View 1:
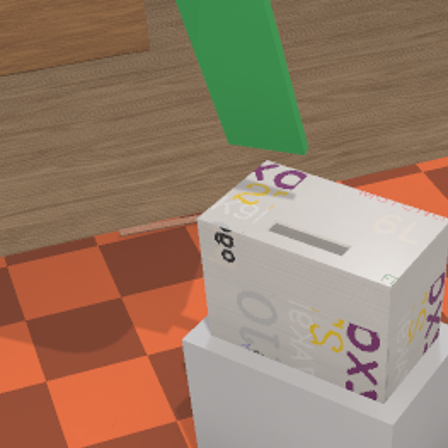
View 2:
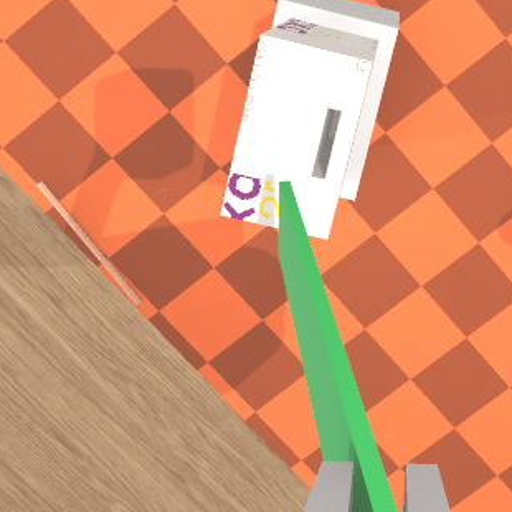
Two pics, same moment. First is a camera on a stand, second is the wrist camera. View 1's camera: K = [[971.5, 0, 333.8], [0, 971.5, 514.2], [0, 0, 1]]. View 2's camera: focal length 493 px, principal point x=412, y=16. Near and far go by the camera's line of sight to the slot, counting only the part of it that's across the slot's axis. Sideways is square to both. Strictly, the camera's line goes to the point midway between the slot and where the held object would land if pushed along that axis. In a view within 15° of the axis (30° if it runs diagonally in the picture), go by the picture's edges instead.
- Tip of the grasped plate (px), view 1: x=268, y=145
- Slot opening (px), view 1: x=308, y=237
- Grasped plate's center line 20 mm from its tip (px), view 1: x=249, y=88
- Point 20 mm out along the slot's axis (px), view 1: x=306, y=168
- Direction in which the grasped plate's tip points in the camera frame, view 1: [0.16, 0.35, 0.92]
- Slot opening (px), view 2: x=326, y=144
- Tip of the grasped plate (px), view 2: x=283, y=216
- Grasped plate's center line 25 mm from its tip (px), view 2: x=299, y=275
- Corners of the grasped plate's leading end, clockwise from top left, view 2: x=279, y=181, x=289, y=179, x=288, y=250, x=278, y=252
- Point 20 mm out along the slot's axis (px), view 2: x=314, y=172
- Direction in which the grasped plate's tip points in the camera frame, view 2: [-0.38, -0.17, 0.91]
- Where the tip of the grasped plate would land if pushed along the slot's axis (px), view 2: x=298, y=184
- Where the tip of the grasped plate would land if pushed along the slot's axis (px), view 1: x=271, y=211
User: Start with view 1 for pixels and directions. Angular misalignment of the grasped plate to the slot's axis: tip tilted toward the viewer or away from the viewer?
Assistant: Away
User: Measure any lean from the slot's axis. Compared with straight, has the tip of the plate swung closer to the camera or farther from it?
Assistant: farther
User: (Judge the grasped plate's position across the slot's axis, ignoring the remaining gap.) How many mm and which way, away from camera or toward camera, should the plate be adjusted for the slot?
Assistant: 13 mm toward the camera.
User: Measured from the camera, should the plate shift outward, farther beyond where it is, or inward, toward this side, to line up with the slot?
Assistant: Inward
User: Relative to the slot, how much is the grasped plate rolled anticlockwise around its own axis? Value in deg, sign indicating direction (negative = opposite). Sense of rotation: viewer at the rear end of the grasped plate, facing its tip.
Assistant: 11
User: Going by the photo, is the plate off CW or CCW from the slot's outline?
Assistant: It's off 11° CCW.
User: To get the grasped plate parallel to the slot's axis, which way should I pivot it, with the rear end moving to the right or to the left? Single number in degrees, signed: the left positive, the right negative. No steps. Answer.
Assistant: -10
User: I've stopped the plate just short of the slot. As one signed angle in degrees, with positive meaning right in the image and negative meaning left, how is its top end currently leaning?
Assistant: -10°
